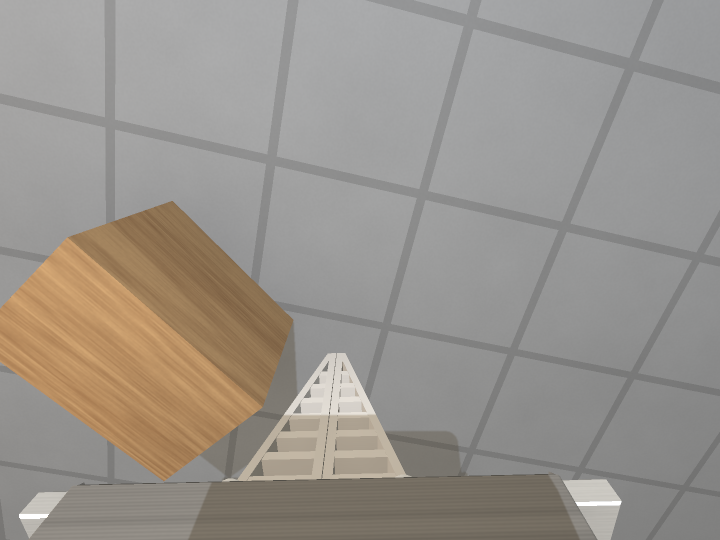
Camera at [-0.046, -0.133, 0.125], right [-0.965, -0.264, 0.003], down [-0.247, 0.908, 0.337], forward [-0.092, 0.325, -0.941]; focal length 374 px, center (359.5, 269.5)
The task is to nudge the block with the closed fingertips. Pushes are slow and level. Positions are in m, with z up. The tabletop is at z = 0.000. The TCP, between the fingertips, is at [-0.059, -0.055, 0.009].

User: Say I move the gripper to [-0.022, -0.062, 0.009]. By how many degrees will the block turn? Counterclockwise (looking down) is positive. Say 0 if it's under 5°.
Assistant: 0

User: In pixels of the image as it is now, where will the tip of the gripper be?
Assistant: [239, 326]

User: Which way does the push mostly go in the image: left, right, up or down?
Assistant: left

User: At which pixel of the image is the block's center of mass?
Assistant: [168, 327]

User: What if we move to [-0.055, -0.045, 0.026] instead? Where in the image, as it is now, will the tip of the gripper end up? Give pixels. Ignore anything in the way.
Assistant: [314, 417]

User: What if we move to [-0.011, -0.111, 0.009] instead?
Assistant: [229, 178]
